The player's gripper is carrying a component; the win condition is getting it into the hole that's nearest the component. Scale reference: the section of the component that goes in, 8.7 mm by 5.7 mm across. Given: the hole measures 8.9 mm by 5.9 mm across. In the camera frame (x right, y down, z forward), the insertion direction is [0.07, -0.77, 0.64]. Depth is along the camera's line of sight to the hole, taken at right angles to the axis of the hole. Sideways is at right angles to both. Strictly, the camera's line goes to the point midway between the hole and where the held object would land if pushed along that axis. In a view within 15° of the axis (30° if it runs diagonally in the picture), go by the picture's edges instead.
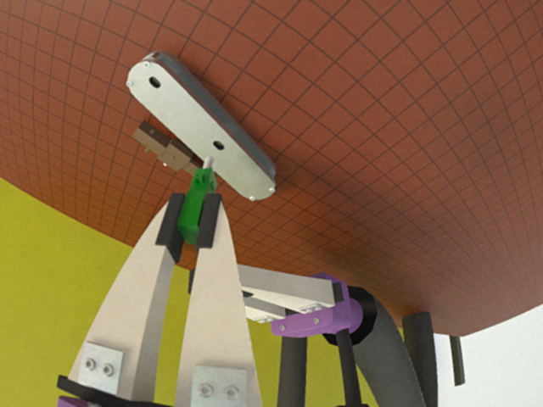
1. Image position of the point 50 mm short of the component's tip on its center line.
[193, 227]

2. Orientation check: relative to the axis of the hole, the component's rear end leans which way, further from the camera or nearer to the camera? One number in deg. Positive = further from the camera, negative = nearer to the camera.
-2.7

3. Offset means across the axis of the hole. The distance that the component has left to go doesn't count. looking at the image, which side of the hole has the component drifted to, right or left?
left

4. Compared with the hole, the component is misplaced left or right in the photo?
Left

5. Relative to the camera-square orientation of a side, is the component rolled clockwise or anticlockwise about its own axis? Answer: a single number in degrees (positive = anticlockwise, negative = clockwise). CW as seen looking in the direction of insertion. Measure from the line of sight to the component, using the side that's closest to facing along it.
25.6

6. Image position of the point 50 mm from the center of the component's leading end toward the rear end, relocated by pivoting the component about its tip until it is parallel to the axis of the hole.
[189, 228]

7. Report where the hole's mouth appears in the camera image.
[218, 145]

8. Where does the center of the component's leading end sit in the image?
[211, 159]

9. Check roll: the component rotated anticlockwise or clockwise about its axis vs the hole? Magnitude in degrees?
Clockwise, 29.9°

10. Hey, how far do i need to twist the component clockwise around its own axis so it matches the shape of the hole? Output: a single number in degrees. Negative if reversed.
-29.9

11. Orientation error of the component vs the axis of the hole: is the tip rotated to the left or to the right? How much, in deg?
Left, 2.1°

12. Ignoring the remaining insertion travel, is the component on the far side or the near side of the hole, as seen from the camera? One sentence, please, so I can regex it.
It is on the near side.

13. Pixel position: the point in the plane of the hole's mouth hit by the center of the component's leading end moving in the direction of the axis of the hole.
[218, 139]

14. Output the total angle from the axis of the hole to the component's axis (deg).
3.5°
